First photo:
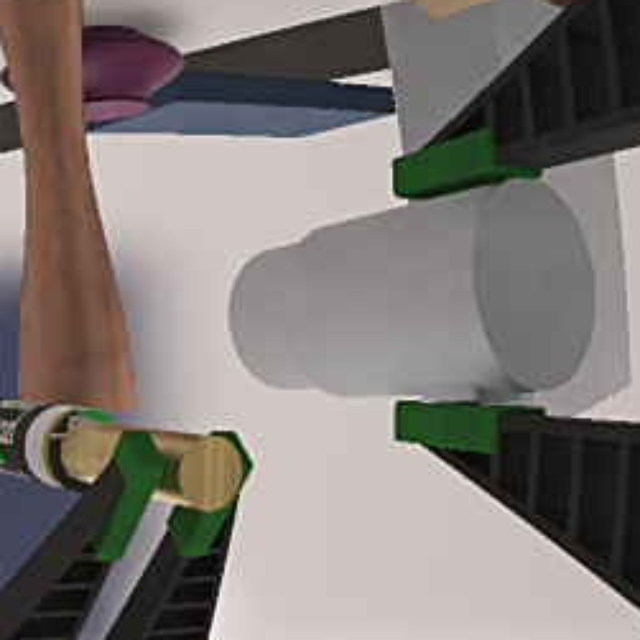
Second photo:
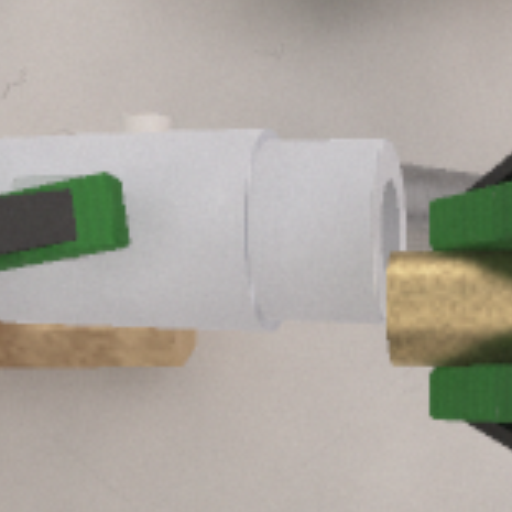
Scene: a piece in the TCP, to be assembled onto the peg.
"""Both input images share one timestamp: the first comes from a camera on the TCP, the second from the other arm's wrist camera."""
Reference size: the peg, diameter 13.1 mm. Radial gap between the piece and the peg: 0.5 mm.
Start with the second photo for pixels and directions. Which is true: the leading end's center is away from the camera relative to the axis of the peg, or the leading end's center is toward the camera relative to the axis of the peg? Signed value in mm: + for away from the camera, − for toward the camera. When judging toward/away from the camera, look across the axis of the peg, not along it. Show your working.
The second photo: leading end at (391, 232), peg at (393, 308)
The first photo: leading end at (283, 319), peg at (211, 473)
Let g be the gap along the axis, d the offset away from the second photo's camera, and s the offset downward in the second photo
s ≈ -9.3 mm
In the second photo it looks 0.1 mm out along the axis: 0.99 g - 0.13 d = 0.1
In the first photo it looks -28.5 mm across the axis (down is positive): -1.0 d + 0.07 s = -28.5
Solving: g = 3.8 mm, d = 27.8 mm
So: 27.8
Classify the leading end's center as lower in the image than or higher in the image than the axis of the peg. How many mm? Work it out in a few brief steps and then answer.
Leading end at (391, 232), peg at (393, 308)
Gap along the axis ≈ 3.9 mm
Pushed straight on, it lands at (418, 231)
Its miss has a component of 76.3 px up in the image
Scale that way ≈ 8.19 px/mm
Offset = 76.3 / 8.19 = 9.3 mm
So: higher, 9.3 mm
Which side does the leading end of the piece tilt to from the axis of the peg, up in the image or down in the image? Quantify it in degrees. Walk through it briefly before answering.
Leading end at (391, 232)
30 mm back along its center line: (186, 229)
If it were straight, that would be at (183, 236)
The difference has a component of 7.1 px up in the image
At about 7.12 px/mm, that's 7.1 / 7.12 = 1.0 mm
Its tail end leans asin(1.0 / 30) = 2° that way, so its leading end points down in the image
So: down, 2°
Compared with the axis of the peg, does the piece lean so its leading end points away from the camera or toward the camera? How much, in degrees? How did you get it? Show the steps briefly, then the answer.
Leading end at (391, 232)
30 mm back along its center line: (186, 229)
If it were straight, that would be at (183, 236)
The difference has a component of 3.1 px away from the camera
At about 1.94 px/mm, that's 3.1 / 1.94 = 1.6 mm
Its tail end leans asin(1.6 / 30) = 3° that way, so its leading end points toward the camera
So: toward, 3°
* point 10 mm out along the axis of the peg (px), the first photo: (242, 479)
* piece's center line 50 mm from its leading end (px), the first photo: (493, 289)
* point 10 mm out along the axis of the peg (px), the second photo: (311, 308)
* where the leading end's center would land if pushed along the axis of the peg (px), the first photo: (271, 319)
